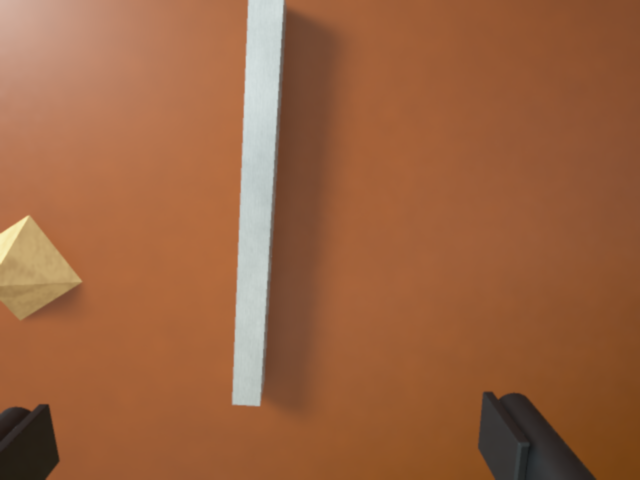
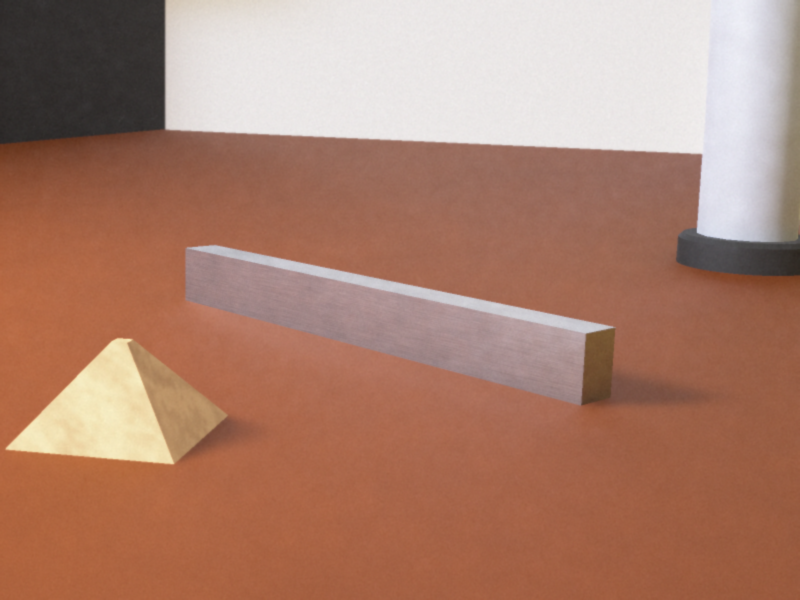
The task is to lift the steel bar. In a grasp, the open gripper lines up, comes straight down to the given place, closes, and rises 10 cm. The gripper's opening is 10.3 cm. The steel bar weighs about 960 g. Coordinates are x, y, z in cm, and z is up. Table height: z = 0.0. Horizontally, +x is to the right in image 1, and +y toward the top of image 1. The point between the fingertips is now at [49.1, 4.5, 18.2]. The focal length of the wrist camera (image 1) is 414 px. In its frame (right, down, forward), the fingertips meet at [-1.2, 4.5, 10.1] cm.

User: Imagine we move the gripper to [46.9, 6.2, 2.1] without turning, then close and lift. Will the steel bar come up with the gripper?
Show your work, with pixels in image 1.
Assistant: Open fingertips: [172, 226] and [341, 222]
Their height above the table: 2.1 cm
Way in: clear.
The fingers overlap it by 0.6 cm from their tips.
Width at the pads: 1.9 cm
Once gripped, the pads press on it about 5° from head-on.
Weight: about 960 g
Center of mass: [257, 217], 0.3 cm horizontally from the middle of where it's gripped
The pads can hold that.
Answer: Yes.
